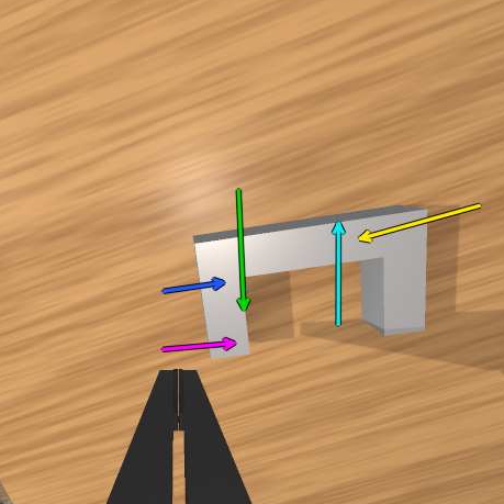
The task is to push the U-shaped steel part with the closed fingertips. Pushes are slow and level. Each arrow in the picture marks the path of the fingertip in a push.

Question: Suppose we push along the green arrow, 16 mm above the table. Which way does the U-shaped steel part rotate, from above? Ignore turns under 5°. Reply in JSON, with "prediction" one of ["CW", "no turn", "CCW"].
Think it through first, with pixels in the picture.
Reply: The push goes from (238, 190) to (243, 308).
In the picture, it goes mostly down.
The center of mass is at (304, 268).
The push's line passes left of the center of mass.
Pushing down, left of the center of mass, turns it counterclockwise.
Answer: {"prediction": "CCW"}
